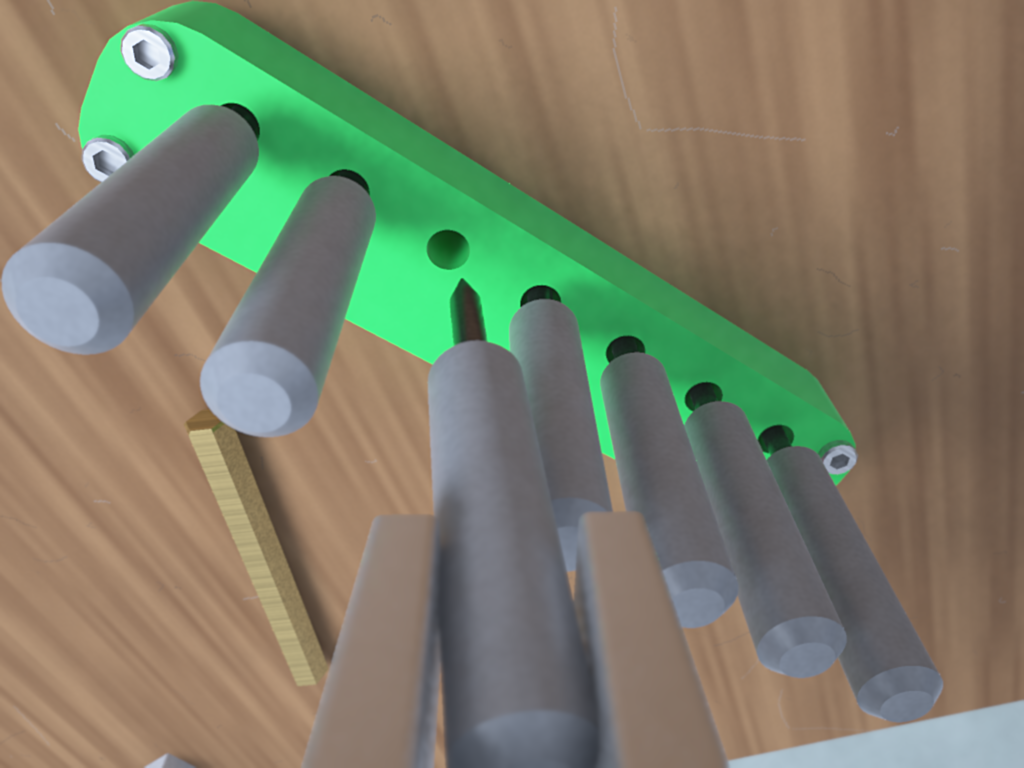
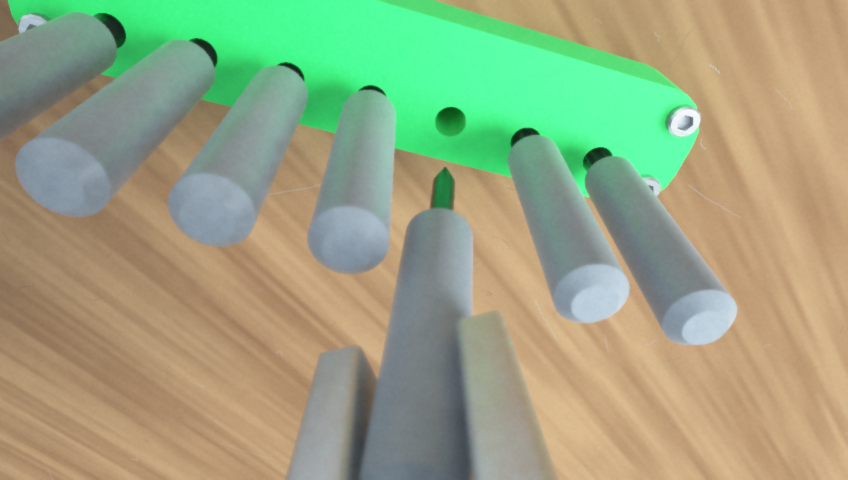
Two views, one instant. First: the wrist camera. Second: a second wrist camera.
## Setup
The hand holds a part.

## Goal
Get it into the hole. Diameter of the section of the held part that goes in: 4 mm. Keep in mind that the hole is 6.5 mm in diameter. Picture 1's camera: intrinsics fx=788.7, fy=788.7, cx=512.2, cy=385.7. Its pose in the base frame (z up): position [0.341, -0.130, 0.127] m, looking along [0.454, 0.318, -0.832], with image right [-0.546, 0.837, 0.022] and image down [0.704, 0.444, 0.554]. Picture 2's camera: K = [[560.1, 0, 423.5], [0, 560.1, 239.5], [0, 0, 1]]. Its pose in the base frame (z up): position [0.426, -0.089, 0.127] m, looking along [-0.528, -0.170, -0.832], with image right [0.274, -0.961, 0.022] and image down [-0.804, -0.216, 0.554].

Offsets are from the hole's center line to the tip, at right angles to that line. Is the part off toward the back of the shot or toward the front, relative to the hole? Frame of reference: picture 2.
Toward the back
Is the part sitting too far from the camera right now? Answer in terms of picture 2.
Yes
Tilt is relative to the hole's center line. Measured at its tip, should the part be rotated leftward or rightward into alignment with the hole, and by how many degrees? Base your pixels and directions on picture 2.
Leftward, 5°
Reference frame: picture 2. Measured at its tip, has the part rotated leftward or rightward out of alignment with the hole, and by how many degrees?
Rightward, 5°
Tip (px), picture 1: [462, 279]
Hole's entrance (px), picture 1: [448, 250]
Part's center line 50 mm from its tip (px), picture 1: [500, 566]
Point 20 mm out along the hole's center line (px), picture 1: [441, 313]
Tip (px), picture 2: [445, 168]
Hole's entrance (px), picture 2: [450, 121]
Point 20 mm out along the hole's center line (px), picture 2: [457, 164]
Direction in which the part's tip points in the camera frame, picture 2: [0.07, -0.55, 0.83]
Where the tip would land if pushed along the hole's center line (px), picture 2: [441, 135]
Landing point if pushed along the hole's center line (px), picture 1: [465, 234]
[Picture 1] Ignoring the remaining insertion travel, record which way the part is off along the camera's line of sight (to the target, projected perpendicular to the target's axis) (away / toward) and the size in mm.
Toward, 2.7 mm
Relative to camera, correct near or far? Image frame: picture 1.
Far
